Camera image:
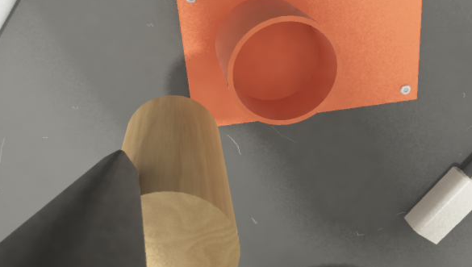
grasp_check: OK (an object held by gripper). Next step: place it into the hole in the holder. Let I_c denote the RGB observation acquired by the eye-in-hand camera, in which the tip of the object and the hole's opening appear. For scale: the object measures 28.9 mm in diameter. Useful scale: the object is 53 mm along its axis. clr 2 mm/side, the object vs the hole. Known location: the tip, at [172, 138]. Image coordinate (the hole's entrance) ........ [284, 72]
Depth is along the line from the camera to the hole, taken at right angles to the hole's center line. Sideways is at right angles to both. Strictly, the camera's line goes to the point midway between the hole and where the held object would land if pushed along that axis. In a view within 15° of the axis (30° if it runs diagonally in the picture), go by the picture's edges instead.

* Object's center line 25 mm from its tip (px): [171, 181]
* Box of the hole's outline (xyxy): [232, 21, 336, 120]
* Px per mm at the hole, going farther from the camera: 2.9
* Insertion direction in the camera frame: [0.00, -0.37, 0.93]
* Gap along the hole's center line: 0.0105 m
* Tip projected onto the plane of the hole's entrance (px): [172, 124]
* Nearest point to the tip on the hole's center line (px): [293, 84]
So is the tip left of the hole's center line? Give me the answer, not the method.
Yes
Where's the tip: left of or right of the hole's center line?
Left
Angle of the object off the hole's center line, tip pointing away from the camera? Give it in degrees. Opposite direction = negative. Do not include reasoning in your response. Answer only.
1
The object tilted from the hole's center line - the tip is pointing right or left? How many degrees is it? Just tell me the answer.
1 degree right
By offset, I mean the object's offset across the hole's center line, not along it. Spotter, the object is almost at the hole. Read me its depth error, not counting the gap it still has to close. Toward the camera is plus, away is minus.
-4.7 mm
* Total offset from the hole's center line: 0.0398 m
